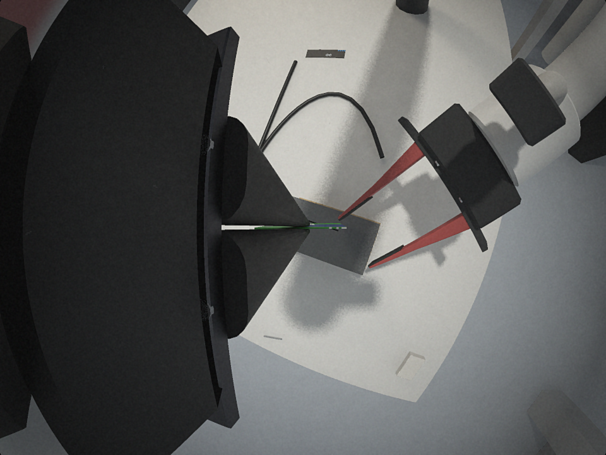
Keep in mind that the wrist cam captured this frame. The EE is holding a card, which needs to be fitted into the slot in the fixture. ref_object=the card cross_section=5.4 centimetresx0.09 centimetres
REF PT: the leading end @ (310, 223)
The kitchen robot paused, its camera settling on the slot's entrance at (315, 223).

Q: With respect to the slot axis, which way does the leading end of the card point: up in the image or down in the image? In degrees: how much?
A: Up, 2.6°

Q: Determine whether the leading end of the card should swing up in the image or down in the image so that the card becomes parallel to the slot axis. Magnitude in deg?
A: Down, 2.6°

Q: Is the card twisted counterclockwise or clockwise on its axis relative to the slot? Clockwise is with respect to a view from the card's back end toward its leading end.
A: Counterclockwise

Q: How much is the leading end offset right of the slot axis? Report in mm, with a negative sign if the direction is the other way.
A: 5

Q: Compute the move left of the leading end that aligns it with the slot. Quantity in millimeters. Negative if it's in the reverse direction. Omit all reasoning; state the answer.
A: 5

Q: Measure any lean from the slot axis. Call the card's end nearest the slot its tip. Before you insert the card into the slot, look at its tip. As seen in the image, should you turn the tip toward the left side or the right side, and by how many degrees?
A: The right side, 9.1 degrees

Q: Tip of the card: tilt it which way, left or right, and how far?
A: 9.1° to the right

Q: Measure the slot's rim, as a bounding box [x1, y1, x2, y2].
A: [294, 215, 337, 231]

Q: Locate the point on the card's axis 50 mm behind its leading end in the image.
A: (305, 225)

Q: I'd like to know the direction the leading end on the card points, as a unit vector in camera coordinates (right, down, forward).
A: [0.11, -0.04, 0.99]

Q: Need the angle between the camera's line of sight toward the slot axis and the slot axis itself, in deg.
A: 12.4°

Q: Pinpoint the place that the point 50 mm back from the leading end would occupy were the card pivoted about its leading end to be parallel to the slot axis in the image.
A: (294, 222)

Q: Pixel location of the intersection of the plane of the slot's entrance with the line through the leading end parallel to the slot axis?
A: (320, 224)
